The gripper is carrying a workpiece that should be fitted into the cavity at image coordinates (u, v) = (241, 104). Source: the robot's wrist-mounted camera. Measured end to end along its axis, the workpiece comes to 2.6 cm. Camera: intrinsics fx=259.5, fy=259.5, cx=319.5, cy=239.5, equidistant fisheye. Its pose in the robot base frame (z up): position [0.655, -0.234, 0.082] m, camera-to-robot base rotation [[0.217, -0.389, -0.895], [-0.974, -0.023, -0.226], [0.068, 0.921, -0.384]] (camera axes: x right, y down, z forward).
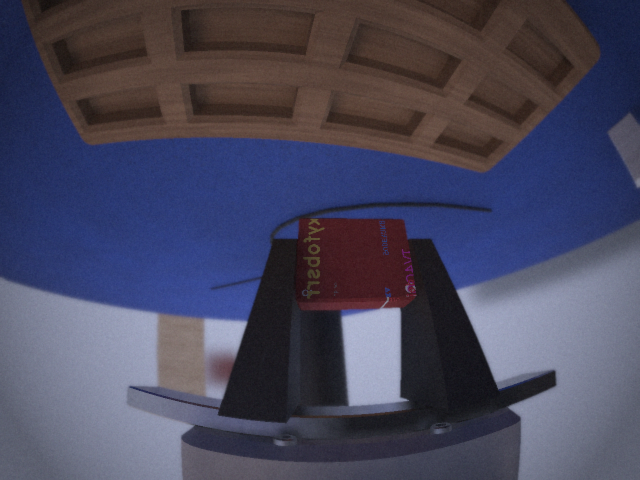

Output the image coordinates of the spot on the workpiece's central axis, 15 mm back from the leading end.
(353, 270)
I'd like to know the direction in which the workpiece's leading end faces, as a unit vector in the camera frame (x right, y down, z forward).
[0.00, -0.88, 0.48]
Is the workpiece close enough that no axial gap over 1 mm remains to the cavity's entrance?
No
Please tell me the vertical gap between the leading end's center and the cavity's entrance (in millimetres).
36
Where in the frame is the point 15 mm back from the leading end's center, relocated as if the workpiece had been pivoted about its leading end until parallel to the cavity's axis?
(356, 271)
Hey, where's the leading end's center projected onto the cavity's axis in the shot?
(225, 194)
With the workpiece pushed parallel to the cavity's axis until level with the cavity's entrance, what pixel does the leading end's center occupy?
(339, 143)
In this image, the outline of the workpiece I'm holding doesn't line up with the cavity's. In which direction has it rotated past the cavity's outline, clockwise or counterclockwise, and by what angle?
Counterclockwise, 12°.
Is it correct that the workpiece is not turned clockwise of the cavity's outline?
Yes
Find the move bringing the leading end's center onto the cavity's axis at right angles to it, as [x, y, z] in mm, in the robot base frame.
[14.9, 36.9, 0.0]
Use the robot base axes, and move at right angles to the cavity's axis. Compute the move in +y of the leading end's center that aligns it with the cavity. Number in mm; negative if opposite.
37
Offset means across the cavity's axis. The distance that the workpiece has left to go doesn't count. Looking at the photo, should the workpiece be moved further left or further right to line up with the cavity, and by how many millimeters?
Further left, 34 mm
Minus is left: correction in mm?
-34 mm
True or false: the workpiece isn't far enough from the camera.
False
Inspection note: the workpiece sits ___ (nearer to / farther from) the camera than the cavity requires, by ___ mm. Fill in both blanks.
Farther from, 20 mm
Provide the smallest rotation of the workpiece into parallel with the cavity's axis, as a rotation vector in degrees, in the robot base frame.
[5, -5, 0]
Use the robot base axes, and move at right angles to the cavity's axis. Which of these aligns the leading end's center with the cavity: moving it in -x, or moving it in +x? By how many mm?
15 mm +x
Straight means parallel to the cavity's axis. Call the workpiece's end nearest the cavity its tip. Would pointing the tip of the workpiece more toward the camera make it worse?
No
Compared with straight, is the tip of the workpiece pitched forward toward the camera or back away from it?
The tip is pitched back away from the camera.
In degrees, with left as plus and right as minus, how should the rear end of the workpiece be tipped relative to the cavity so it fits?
-4°
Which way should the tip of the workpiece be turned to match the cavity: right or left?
Left
